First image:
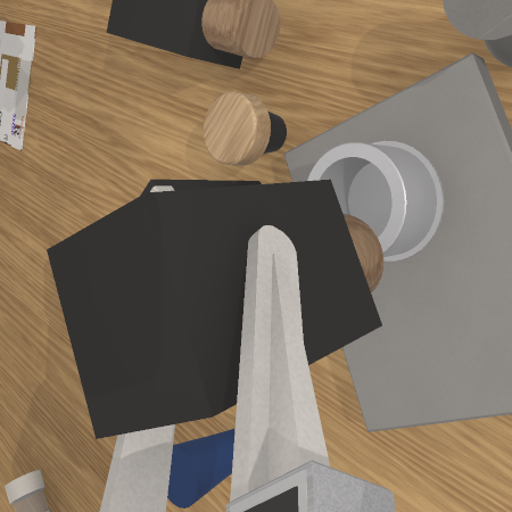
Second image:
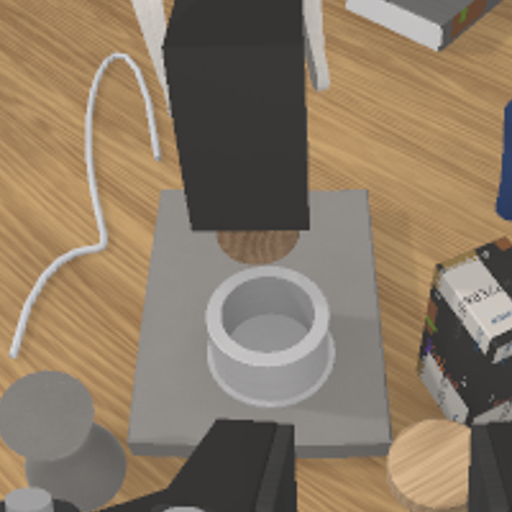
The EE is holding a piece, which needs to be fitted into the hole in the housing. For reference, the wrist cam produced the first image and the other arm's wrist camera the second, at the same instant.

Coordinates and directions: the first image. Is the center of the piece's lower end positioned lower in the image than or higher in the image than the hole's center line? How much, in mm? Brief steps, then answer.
Tip at (345, 257), hole at (351, 202)
Gap along the axis ≈ 17.3 mm
Pushed straight in, it lands at (374, 252)
Its miss has a component of 52.2 px down in the image
Scale that way ≈ 3.07 px/mm
Offset = 52.2 / 3.07 = 17.0 mm
Answer: 17.0 mm lower
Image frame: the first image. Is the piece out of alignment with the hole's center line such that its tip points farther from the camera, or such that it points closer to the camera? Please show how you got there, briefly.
If it were straight, the piece would be seen about 33° from end-on
It's seen about 31° from end-on
Its back end leans 33 - 31 = 2° closer to the camera, so its tip points farther from the camera
Answer: Farther
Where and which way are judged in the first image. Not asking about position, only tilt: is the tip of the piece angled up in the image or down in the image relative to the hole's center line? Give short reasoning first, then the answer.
Tip at (345, 257)
50 mm back along its center line: (237, 288)
If it were straight, that would be at (229, 277)
The difference has a component of 12.1 px down in the image
At about 4.36 px/mm, that's 12.1 / 4.36 = 2.8 mm
Its back end leans asin(2.8 / 50) = 3° that way, so its tip points up in the image
Answer: Up
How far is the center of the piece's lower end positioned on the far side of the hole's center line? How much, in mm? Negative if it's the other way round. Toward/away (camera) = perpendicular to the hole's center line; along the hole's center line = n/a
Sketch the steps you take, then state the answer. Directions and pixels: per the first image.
The first image: tip at (345, 257), hole at (351, 202)
The second image: tip at (258, 235), hole at (267, 313)
Let g be the gap along the axis, d the offset away from the first image's camera, and s the offset downward in the first image
s ≈ 17.0 mm
In the first image it looks 2.3 mm out along the axis: 0.53 g + 0.85 d - 0.07 s = 2.3
In the second image it looks 24.9 mm out along the axis: 0.57 g - 0.25 d + 0.78 s = 24.9
Solving: g = 17.4 mm, d = -6.8 mm
Answer: -6.8
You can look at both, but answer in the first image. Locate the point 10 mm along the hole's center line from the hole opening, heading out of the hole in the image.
(334, 202)
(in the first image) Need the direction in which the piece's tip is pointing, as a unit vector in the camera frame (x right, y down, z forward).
[0.60, -0.06, 0.80]
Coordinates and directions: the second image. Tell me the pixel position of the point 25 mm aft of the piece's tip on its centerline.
(252, 177)
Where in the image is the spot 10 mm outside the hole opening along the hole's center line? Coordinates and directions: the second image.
(266, 295)
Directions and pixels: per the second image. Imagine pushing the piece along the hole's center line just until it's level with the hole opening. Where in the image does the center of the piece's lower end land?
(260, 269)
